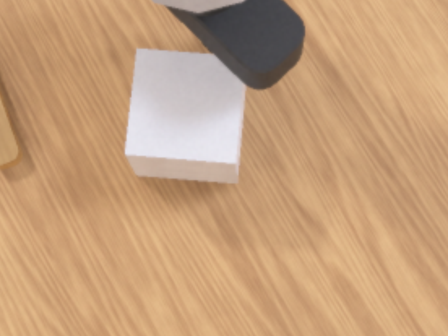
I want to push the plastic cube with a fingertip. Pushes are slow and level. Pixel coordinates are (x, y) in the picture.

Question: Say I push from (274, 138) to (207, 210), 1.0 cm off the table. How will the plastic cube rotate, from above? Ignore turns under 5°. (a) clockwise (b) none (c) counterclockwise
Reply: a
